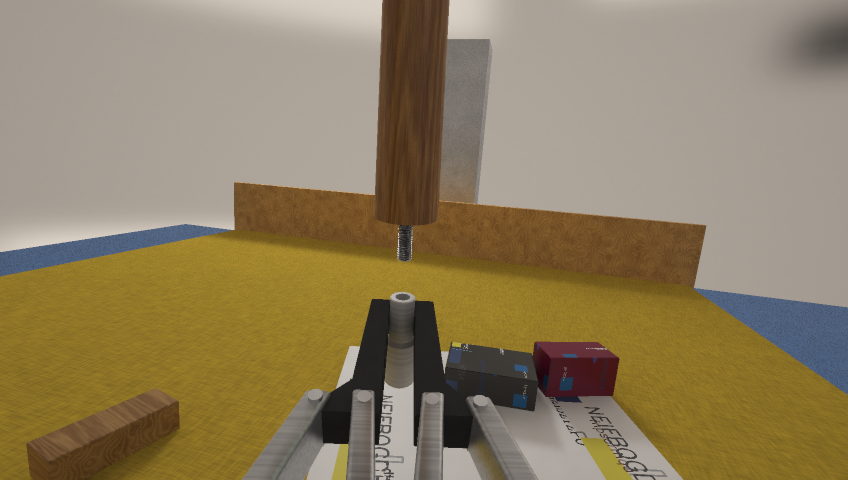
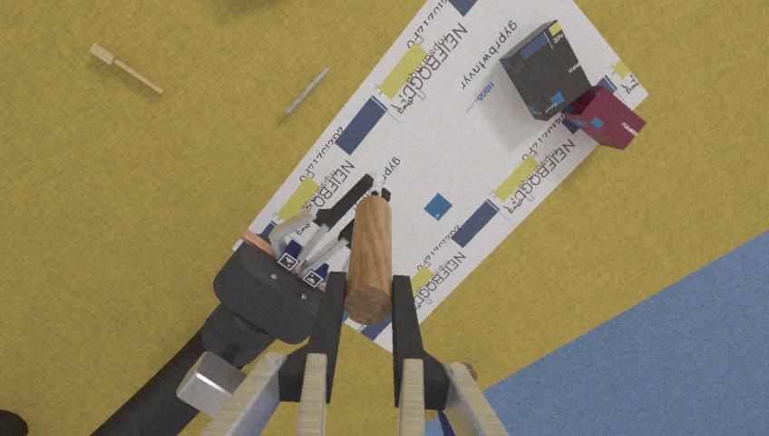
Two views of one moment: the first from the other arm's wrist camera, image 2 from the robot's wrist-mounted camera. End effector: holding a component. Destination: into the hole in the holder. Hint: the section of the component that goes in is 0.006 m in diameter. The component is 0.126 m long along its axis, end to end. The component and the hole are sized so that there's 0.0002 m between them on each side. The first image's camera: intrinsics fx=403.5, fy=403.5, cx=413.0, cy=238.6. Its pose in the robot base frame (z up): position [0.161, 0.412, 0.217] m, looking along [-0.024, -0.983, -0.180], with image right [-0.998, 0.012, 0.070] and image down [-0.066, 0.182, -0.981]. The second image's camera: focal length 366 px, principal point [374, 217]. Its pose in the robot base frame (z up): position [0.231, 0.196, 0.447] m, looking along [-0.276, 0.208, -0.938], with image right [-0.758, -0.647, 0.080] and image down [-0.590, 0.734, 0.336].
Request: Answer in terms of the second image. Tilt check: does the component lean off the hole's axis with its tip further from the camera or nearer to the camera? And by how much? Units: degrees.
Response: 0.0°
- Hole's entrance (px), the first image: [402, 296]
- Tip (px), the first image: [404, 259]
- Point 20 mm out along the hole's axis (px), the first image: [404, 253]
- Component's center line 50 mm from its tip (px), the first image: [409, 137]
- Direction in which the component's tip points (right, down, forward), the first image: [-0.05, 0.95, 0.31]
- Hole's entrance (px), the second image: [374, 194]
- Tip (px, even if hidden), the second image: [374, 202]
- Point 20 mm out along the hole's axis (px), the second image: [374, 203]
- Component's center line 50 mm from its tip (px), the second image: [372, 231]
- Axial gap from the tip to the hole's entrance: 17 mm
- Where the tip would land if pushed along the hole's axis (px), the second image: [374, 194]
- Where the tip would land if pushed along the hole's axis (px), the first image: [402, 296]
